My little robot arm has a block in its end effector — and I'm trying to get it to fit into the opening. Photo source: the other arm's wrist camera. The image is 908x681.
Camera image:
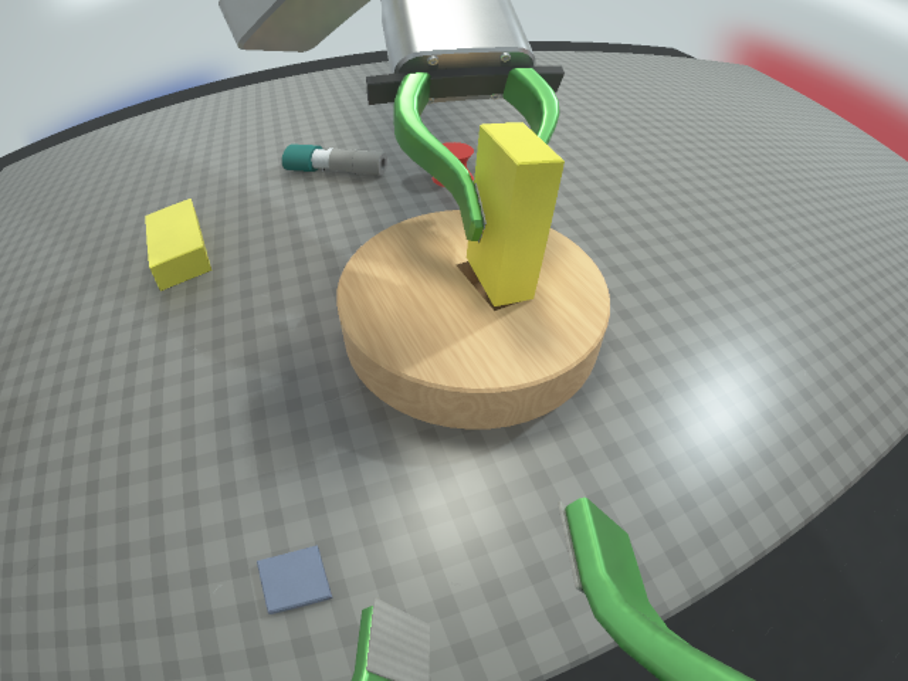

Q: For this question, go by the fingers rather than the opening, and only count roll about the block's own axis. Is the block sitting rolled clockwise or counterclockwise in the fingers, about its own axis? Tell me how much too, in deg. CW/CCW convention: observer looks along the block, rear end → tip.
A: 7° counterclockwise

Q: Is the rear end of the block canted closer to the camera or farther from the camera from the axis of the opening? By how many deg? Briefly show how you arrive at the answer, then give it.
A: Tip at (498, 278)
50 mm back along its center line: (514, 180)
If it were straight, that would be at (507, 178)
The difference has a component of 0.8 px closer to the camera
At about 1.2 px/mm, that's 0.8 / 1.2 = 0.7 mm
Its rear end leans asin(0.7 / 50) = 1° that way, so its tip points farther from the camera
Final answer: 1° closer

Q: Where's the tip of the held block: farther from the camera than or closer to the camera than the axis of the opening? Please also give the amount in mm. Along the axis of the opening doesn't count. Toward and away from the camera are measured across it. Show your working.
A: Tip at (498, 278), opening at (493, 280)
Gap along the axis ≈ 1.1 mm
Pushed straight in, it lands at (498, 280)
Its miss has a component of 0.5 px farther from the camera
Scale that way ≈ 1.43 px/mm
Offset = 0.5 / 1.43 = 0.3 mm
Final answer: 0.3 mm farther

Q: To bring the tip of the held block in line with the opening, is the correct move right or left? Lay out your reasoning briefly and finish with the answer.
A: Tip at (498, 278), opening at (493, 280)
Gap along the axis ≈ 1.1 mm
Pushed straight in, it lands at (498, 280)
Its miss has a component of 5.2 px right
Scale that way ≈ 2.25 px/mm
Offset = 5.2 / 2.25 = 2.3 mm
Final answer: left

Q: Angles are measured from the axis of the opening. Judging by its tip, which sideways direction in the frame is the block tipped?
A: Left

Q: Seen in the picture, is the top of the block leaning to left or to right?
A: right

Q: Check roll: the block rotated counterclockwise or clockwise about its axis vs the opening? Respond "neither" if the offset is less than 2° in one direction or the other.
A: clockwise

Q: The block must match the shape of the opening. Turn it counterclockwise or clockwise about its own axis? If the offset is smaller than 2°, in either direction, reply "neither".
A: counterclockwise

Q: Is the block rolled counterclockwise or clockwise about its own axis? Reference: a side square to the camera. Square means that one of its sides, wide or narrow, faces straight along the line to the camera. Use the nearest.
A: counterclockwise

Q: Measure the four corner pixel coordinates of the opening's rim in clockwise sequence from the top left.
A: (455, 264), (492, 253), (533, 297), (494, 311)

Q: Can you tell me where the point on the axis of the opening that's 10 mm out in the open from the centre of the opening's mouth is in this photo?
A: (494, 262)

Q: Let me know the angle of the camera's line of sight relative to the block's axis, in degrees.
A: 50

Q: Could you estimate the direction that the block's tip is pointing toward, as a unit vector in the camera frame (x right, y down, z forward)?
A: [-0.06, 0.67, 0.74]

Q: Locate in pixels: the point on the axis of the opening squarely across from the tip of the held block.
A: (493, 278)
